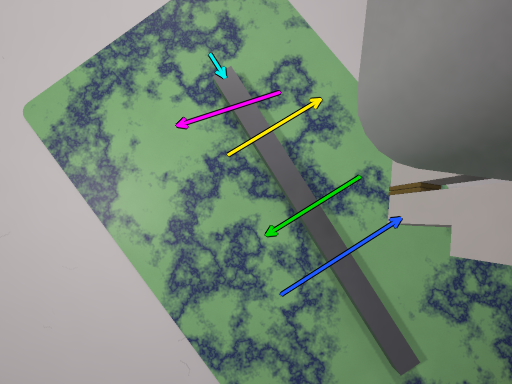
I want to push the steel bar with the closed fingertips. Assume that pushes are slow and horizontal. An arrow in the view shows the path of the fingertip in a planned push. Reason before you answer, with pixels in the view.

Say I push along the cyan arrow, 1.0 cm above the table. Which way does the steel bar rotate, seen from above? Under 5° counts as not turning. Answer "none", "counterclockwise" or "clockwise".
Center of mass: [310, 213]
Path: [210, 54] to [224, 76]
The line of the push goes through the center of mass.
That leaves almost no lever to turn it.
Answer: none
